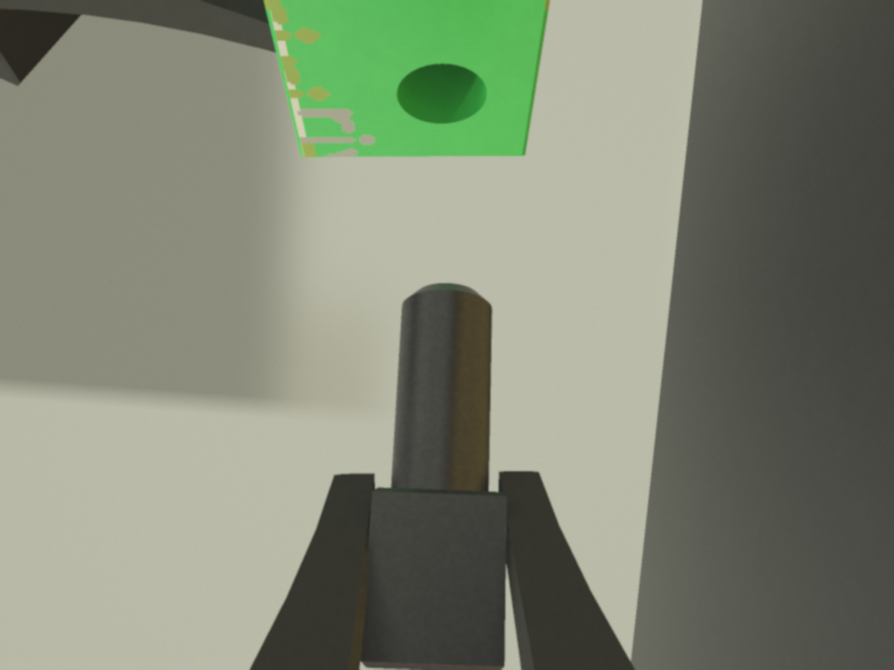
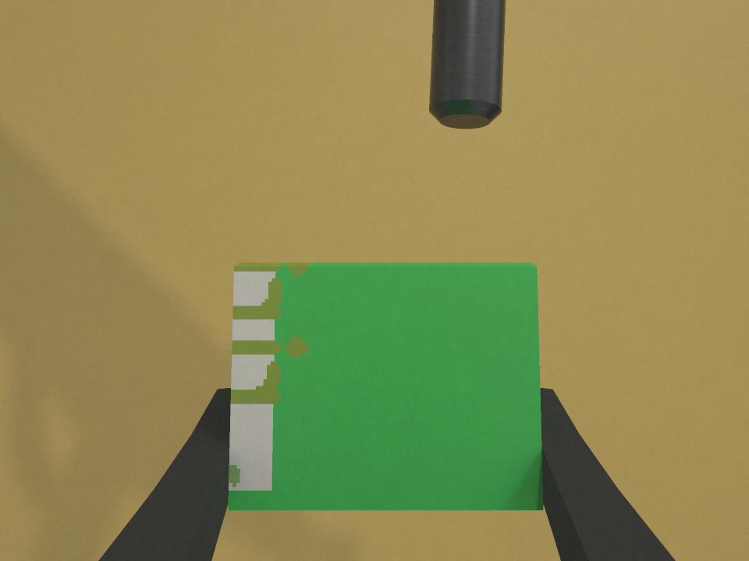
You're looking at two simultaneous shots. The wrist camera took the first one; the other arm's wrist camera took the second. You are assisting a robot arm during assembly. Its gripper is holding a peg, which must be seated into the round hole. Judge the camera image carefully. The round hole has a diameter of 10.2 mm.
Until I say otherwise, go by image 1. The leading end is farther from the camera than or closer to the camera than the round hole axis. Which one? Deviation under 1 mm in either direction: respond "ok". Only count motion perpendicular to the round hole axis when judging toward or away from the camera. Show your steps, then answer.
Image 1: leading end at (447, 296), round hole at (441, 95)
Image 2: leading end at (464, 121), round hole at (417, 281)
Let g be the gap along the axis, d the offset away from image 1's camera, and s the offset to the right in image 1
s ≈ 0.2 mm
In image 1 it looks 21.1 mm out along the axis: 0.77 g + 0.64 d = 21.1
In image 2 it looks 6.5 mm across the axis (right is positive): 1.0 d - 0.07 s = 6.5
Solving: g = 22.0 mm, d = 6.5 mm
Answer: Farther
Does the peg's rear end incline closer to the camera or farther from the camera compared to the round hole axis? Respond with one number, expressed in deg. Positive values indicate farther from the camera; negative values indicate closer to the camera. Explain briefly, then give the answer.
If it were straight, the peg would be seen about 63° from end-on
It's seen about 66° from end-on
Its rear end leans 66 - 63 = 3° farther from the camera, so its leading end points closer to the camera
Answer: 3
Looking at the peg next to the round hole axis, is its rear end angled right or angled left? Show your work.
Leading end at (447, 296)
30 mm back along its center line: (436, 580)
If it were straight, that would be at (453, 578)
The difference has a component of 17.1 px left
At about 10.46 px/mm, that's 17.1 / 10.46 = 1.6 mm
Its rear end leans asin(1.6 / 30) = 3° that way, so its leading end points right
Answer: Left
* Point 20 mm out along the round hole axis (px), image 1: (444, 249)
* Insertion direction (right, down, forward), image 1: [-0.02, -0.91, 0.41]
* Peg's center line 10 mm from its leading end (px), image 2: (467, 50)
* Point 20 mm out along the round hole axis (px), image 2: (416, 135)
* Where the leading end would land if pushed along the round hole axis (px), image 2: (466, 282)
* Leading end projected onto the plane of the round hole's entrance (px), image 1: (444, 131)
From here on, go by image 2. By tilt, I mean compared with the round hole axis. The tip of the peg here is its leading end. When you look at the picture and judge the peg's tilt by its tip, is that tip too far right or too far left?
The tip is too far left.
